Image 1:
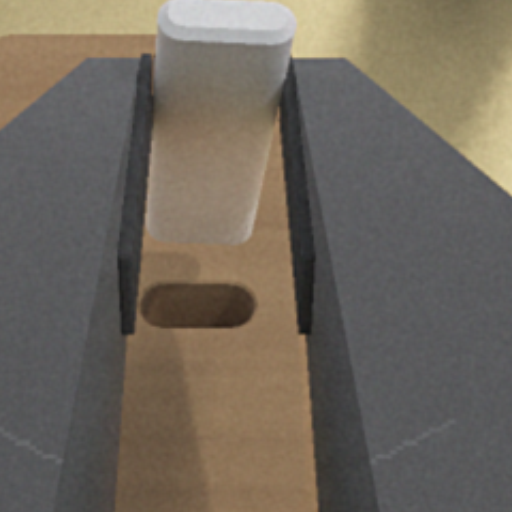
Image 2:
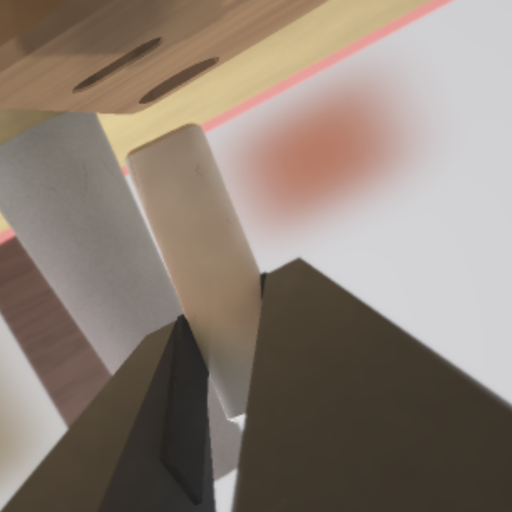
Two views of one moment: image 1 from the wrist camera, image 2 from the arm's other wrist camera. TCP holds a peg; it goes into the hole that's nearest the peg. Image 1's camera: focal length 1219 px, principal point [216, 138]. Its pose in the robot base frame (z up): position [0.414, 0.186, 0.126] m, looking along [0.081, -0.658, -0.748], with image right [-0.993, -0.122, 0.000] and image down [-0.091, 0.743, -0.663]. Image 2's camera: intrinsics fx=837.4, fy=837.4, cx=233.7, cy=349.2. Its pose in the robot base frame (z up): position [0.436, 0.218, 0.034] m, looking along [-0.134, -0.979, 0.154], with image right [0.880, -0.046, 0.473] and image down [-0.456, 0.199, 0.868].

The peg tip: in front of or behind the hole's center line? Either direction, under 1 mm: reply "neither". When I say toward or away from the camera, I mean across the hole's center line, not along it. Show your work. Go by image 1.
Image 1: tip at [198, 228], hole at [197, 304]
Image 2: tip at [160, 139], hole at [118, 65]
Let g be the gap along the axis, d the offset away from image 1's camera, and s the offset to the right in image 1
s ≈ 0.3 mm
In image 1 it looks 7.9 mm out along the axis: 0.56 g + 0.83 d = 7.9
In image 2 it looks 10.2 mm out along the axis: 0.98 g + 0.19 d + 0.05 s = 10.2
Solving: g = 9.8 mm, d = 2.9 mm
So: behind
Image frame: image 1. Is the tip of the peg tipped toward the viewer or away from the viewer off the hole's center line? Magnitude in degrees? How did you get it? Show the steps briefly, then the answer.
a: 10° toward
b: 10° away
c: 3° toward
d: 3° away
If it were straight, the peg would be seen about 37° from end-on
It's seen about 27° from end-on
Its back end leans 37 - 27 = 10° toward the viewer, so its tip points away from the viewer
So: b
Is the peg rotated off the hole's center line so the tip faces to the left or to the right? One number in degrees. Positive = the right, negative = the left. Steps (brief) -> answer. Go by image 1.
Tip at [198, 228]
30 mm back along its center line: [220, 67]
If it were straight, that would be at [195, 20]
The difference has a component of 24.2 px to the right
At about 11.6 px/mm, that's 24.2 / 11.6 = 2.1 mm
Its back end leans asin(2.1 / 30) = 4° that way, so its tip points to the left
So: -4
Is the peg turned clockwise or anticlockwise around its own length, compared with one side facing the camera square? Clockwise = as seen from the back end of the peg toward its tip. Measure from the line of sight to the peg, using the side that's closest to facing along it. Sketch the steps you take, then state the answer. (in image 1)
Across its tip, its midline runs from [154, 227] to [243, 230]
Square to the camera, that would run from [154, 222] to [243, 234]
So it's rolled about 6° anticlockwise
So: anticlockwise
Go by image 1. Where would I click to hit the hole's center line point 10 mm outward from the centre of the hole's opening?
[196, 250]
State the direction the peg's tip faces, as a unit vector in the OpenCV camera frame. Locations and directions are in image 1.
[-0.07, 0.52, 0.85]
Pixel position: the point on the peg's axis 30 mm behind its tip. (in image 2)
[247, 355]
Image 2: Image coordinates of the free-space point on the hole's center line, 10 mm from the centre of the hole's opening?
[157, 139]
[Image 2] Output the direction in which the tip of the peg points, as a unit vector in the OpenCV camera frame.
[-0.37, -0.93, 0.00]
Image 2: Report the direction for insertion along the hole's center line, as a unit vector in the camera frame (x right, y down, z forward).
[-0.47, -0.87, -0.15]
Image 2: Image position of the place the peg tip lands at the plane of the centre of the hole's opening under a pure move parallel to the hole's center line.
[122, 68]
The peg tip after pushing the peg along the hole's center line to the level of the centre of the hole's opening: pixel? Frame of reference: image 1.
[199, 282]
